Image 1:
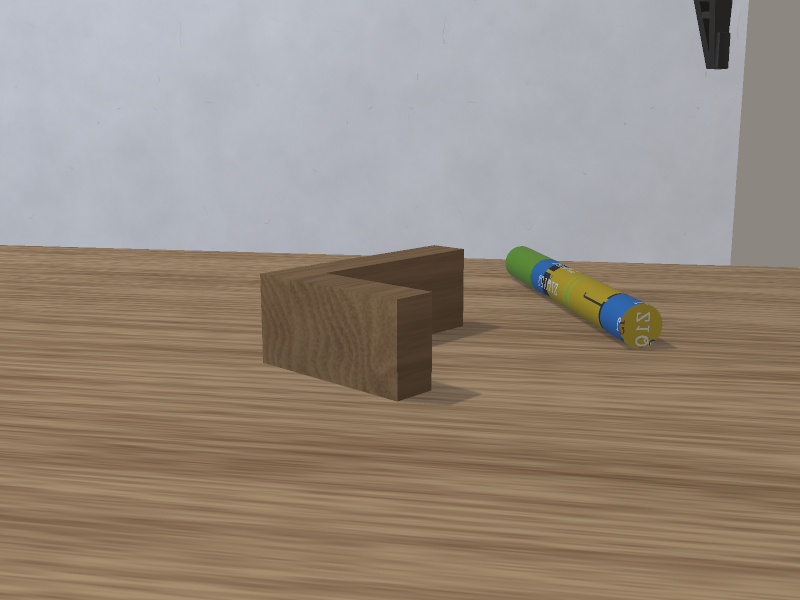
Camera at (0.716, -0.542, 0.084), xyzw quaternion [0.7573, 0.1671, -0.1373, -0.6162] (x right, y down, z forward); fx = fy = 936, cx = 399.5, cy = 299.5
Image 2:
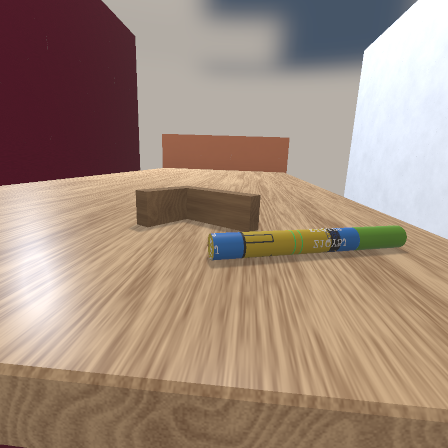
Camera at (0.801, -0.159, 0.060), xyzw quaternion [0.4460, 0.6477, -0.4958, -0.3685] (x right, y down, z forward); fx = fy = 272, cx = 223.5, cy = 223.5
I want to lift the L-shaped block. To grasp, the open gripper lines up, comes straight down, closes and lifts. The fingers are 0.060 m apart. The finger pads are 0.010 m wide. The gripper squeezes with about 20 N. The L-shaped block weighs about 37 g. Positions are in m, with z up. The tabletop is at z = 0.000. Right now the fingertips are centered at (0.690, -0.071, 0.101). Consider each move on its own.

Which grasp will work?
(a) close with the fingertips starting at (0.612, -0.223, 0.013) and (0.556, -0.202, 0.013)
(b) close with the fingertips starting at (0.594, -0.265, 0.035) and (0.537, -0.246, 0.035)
(a)

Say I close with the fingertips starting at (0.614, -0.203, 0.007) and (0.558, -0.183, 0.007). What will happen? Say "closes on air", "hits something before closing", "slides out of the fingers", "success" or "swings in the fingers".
closes on air

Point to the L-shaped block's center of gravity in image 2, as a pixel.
(196, 206)

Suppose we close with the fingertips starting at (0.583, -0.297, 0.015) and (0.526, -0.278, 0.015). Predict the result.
A finger hits the L-shaped block on the way in.

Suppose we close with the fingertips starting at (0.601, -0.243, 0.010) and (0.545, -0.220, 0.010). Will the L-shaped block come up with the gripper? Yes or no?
Yes

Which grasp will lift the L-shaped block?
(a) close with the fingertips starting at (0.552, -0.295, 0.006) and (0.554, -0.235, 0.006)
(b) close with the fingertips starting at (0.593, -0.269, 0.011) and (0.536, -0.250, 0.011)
(b)

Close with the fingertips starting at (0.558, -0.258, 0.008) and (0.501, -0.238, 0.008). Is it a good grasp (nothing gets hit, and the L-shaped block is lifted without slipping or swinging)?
No.

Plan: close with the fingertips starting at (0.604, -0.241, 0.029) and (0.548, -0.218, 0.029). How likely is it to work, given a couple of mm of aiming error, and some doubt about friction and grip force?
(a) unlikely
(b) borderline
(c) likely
b

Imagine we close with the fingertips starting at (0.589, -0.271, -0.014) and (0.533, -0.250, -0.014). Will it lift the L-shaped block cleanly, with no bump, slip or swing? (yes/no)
no
